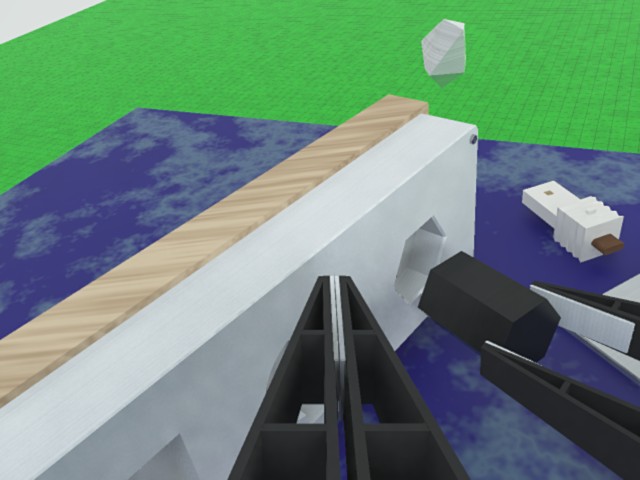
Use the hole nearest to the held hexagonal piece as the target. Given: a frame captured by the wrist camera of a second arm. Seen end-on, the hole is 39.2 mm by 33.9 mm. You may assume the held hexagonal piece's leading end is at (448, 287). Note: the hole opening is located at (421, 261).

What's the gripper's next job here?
Tilt the held hexagonal piece's tail end 8.5° up in the image and 13.4° away from the camera, pivoting on its leading end. Move the held hexagonal piece 6.1 mm up in the image. Then slide it straight in.
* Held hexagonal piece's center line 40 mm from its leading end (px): (526, 338)
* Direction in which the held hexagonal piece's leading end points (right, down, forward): [-0.54, -0.38, 0.75]
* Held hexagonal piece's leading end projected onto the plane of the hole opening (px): (415, 274)
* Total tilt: 15.8°
